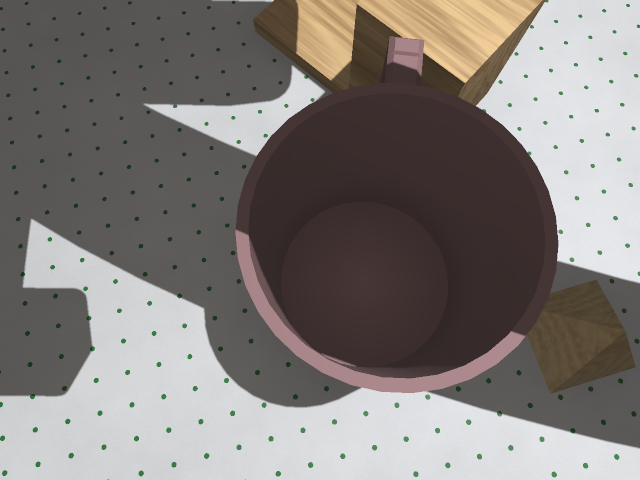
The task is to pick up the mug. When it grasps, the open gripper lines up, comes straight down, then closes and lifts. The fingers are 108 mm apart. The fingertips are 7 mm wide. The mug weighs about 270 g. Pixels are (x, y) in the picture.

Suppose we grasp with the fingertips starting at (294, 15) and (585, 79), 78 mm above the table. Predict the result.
The fingers miss it, and close on air.
